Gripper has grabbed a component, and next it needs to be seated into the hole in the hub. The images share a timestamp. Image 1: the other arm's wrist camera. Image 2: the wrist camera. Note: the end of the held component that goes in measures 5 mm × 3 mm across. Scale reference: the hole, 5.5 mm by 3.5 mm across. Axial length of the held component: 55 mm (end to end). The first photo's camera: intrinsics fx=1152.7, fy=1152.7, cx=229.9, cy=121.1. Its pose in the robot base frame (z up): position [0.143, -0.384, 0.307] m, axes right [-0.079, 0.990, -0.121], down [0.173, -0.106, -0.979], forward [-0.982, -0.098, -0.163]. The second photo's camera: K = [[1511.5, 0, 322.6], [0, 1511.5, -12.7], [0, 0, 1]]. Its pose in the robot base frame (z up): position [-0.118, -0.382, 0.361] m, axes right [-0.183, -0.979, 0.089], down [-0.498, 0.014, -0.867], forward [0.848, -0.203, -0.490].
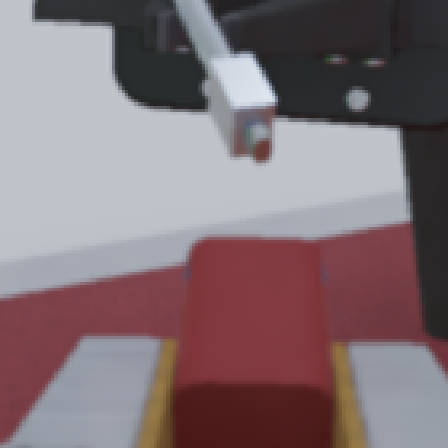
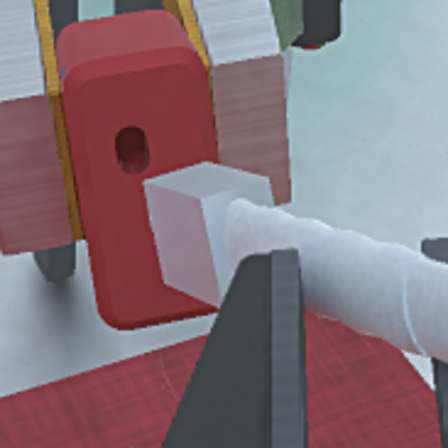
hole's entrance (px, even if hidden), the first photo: (267, 299)
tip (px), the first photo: (263, 151)
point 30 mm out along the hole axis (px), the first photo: (268, 160)
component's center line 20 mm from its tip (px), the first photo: (223, 72)
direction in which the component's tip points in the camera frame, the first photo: [0.28, 0.58, -0.77]
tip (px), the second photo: (164, 214)
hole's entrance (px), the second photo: (132, 150)
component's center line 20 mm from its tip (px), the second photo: (263, 249)
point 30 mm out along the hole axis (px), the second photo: (159, 239)
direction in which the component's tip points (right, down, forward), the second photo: [-0.48, 0.00, 0.88]
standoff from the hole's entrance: 29.3 mm
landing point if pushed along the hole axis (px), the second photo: (136, 131)
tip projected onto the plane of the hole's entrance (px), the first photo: (261, 285)
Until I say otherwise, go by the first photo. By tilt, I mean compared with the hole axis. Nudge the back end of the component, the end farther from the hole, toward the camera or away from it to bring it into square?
Away from it
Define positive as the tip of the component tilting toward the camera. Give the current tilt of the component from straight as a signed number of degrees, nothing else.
-6.5
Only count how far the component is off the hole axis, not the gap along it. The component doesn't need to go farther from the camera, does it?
Yes, it does.
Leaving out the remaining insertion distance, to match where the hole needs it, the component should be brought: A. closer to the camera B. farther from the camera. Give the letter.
B
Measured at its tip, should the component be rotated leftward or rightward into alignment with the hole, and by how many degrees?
Leftward, 17.7°
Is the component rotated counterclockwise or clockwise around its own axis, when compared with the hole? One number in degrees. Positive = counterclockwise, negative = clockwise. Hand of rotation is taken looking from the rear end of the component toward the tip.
2.1
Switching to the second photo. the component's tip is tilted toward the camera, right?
no
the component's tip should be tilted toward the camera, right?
yes
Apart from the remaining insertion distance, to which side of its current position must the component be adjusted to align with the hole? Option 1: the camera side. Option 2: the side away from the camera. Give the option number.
2
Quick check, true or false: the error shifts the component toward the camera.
True
